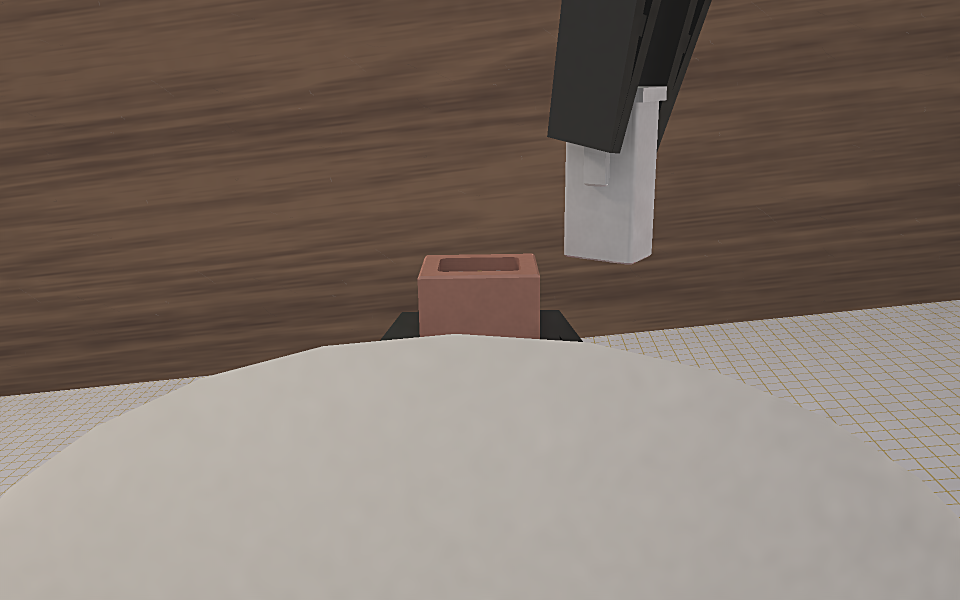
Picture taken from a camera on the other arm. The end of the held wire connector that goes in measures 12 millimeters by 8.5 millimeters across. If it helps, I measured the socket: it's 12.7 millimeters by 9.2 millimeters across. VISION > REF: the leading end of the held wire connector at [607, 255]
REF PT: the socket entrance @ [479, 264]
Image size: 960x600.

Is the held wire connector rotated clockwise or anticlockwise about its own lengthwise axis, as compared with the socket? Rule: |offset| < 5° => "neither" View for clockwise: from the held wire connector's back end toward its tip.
clockwise
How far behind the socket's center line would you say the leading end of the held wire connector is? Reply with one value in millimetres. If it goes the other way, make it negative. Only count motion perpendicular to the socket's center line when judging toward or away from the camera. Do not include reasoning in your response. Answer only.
5
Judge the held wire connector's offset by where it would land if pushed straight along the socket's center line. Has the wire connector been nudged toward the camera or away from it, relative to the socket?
Away from it
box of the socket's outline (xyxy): [436, 256, 520, 271]
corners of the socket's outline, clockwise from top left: [440, 258], [518, 256], [520, 270], [436, 271]
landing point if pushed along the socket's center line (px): [607, 257]
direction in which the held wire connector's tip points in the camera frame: [0.01, 0.96, 0.27]
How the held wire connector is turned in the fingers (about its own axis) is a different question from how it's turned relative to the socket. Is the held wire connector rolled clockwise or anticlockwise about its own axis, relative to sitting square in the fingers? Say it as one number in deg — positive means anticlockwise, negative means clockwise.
-1
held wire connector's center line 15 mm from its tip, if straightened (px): [609, 161]
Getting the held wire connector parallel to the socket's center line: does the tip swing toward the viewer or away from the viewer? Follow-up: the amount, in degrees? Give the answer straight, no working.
0°
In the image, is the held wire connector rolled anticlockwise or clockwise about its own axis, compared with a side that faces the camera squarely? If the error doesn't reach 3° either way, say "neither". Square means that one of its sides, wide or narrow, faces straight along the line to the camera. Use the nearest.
clockwise
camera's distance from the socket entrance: 12.7 cm
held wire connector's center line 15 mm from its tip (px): [610, 161]
